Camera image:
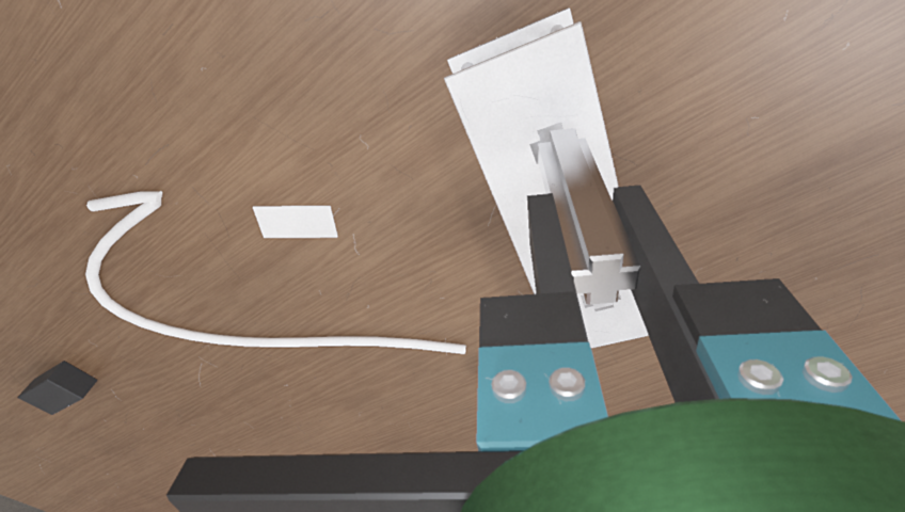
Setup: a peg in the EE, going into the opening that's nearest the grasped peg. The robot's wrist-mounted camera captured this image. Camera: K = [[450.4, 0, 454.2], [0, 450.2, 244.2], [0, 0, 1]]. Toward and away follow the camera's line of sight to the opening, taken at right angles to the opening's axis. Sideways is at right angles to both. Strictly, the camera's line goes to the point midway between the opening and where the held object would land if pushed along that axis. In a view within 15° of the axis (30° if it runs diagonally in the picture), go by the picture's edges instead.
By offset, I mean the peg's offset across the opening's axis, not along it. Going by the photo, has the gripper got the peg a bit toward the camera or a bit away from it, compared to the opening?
A bit toward the camera, 4.2 mm.
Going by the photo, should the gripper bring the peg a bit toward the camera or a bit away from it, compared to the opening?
A bit away from the camera, 4.2 mm.
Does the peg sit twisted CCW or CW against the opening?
It sits twisted 14° CW.
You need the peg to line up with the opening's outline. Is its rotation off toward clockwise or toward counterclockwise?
It's off toward clockwise.
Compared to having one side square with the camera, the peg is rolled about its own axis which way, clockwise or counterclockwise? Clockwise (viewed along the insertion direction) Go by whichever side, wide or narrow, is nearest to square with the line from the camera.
clockwise
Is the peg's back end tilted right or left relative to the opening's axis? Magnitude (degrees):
0°
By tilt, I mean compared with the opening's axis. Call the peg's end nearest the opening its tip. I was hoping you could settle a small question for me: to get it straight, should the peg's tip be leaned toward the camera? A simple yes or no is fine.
No
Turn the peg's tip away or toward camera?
away
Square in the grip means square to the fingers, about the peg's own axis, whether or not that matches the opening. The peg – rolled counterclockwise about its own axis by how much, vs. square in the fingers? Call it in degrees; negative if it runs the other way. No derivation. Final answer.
0
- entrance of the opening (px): (555, 146)
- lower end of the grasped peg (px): (561, 149)
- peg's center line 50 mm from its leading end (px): (595, 253)
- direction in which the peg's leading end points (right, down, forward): [0.03, -0.64, 0.77]
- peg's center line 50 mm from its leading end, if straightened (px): (592, 245)
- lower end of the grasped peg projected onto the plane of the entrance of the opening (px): (556, 134)
